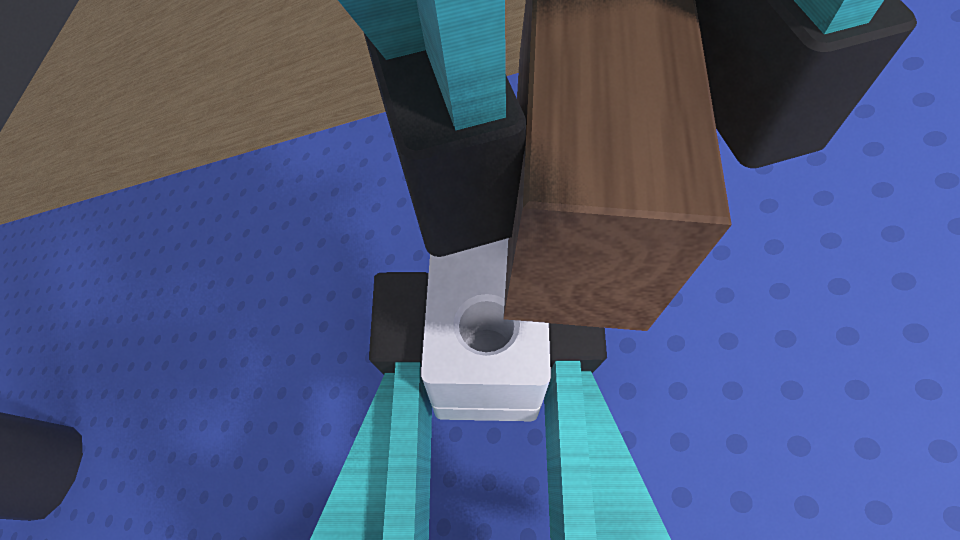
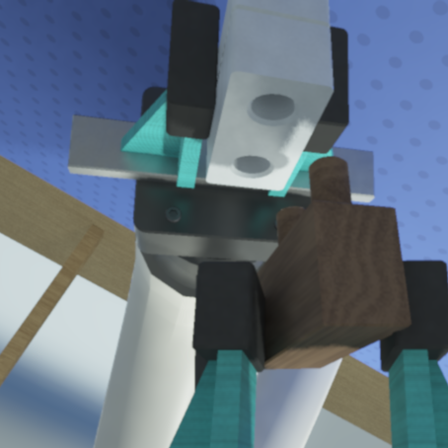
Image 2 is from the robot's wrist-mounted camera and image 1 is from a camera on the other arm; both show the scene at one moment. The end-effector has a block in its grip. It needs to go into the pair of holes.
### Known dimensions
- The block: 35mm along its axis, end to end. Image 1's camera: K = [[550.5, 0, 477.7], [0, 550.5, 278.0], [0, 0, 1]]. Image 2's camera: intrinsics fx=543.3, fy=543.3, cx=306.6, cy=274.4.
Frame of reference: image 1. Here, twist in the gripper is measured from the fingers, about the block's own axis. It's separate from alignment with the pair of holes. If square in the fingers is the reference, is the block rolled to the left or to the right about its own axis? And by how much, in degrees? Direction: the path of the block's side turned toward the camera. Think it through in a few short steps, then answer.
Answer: Across its leading end, its midline runs from [532, 227] to [583, 231]
Square in the fingers, that would run from [533, 235] to [581, 224]
So it's rolled about 21° to the left
=> Left, 21°
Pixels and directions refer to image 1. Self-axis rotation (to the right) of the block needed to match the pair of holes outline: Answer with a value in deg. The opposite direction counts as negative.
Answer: 3
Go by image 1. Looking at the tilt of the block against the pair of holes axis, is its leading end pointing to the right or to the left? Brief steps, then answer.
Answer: Leading end at [557, 229]
30 mm back along its center line: [604, 67]
If it were straight, that would be at [591, 67]
The difference has a component of 13.2 px to the right
At about 10.09 px/mm, that's 13.2 / 10.09 = 1.3 mm
Its back end leans asin(1.3 / 30) = 2° that way, so its leading end points to the left
=> Left
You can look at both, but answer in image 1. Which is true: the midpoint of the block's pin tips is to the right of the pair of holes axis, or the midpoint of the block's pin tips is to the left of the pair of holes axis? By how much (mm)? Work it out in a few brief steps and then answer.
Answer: Leading end at [557, 229], pair of holes at [487, 261]
Gap along the axis ≈ 10.5 mm
Pushed straight in, it lands at [550, 264]
Its miss has a component of 62.9 px to the right
Scale that way ≈ 6.05 px/mm
Offset = 62.9 / 6.05 = 10.4 mm
=> Right, 10.4 mm
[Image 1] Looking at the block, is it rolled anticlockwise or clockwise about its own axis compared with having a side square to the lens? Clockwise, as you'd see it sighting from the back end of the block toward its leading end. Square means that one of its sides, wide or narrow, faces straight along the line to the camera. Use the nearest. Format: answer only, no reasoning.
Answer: Anticlockwise
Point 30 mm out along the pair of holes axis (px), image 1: [487, 136]
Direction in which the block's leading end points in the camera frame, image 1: [-0.03, 0.46, 0.89]
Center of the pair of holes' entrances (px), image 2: [261, 141]
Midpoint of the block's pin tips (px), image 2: [308, 190]
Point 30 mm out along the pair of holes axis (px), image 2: [262, 272]
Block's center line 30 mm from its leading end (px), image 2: [320, 326]
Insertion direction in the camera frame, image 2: [-0.03, -0.94, 0.33]
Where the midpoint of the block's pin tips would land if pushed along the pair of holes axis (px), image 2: [307, 148]
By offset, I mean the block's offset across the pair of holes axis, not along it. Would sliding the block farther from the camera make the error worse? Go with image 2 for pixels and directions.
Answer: Yes
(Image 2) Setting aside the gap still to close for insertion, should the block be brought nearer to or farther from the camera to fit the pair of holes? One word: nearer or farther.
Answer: nearer
